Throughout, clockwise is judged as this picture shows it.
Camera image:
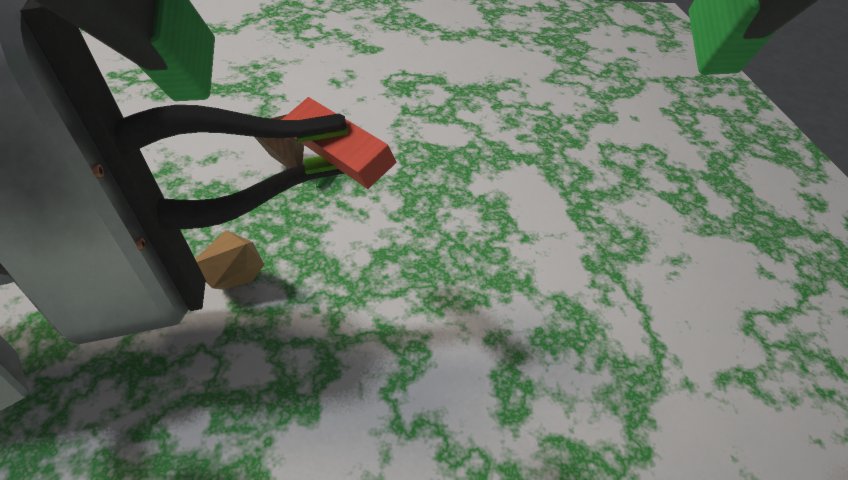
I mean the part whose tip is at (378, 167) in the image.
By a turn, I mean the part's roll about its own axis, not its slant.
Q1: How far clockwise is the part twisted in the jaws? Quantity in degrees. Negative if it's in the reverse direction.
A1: -17
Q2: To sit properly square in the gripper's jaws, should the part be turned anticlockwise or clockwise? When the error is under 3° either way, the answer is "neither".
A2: Clockwise
